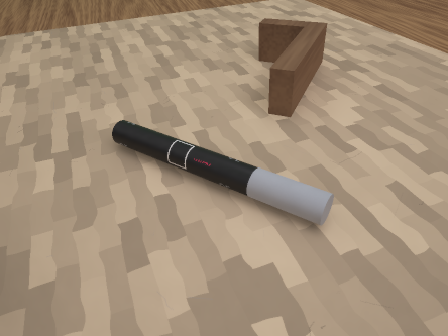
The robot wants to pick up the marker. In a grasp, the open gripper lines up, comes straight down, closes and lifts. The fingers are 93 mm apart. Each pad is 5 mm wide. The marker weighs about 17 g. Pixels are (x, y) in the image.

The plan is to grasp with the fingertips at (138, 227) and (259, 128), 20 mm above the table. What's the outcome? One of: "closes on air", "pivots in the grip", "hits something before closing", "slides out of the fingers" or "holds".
closes on air
